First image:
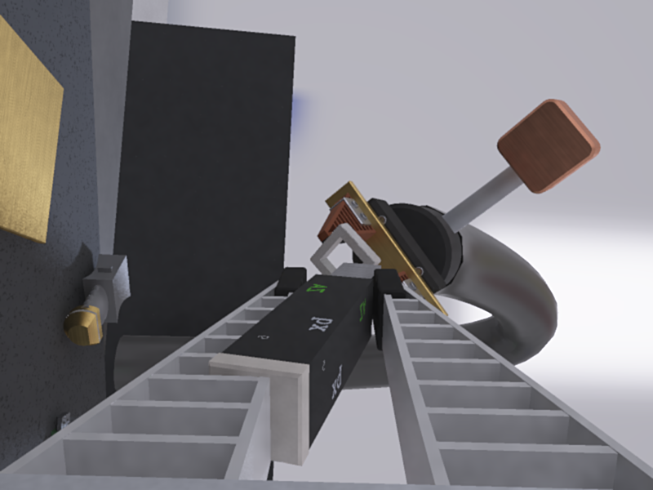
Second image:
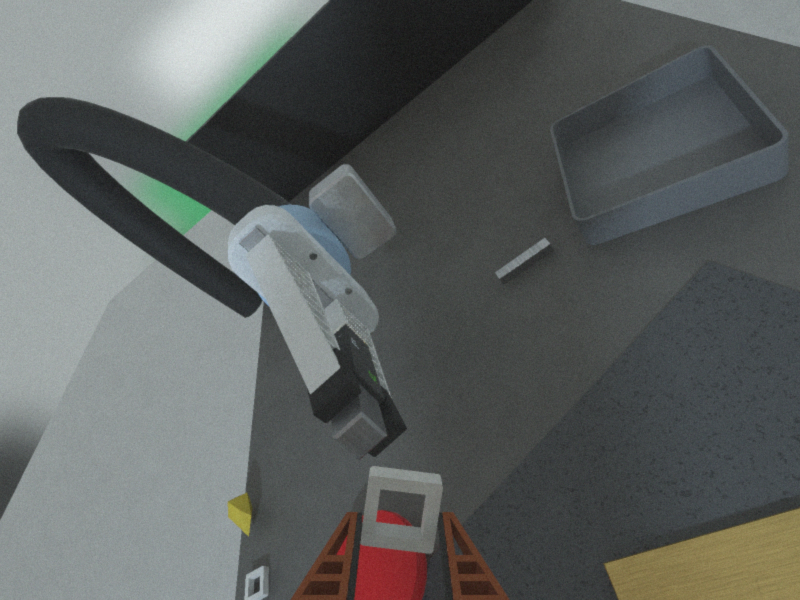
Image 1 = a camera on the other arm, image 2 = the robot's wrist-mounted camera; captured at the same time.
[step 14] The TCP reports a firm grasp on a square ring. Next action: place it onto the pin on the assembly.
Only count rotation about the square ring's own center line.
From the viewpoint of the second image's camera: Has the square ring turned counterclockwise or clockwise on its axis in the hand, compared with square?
Clockwise
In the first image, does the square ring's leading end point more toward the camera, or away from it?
Toward
